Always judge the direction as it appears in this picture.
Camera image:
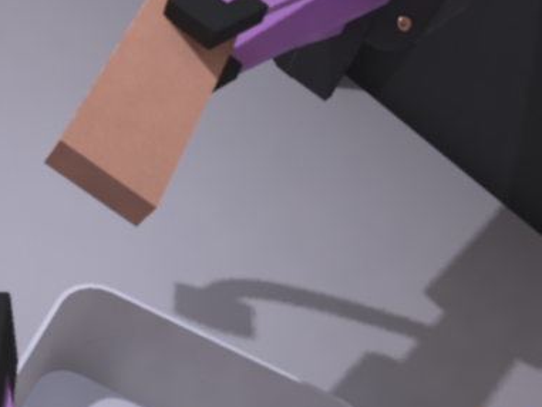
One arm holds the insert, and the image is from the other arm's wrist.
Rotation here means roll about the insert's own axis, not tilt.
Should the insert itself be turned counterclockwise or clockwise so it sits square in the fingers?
counterclockwise
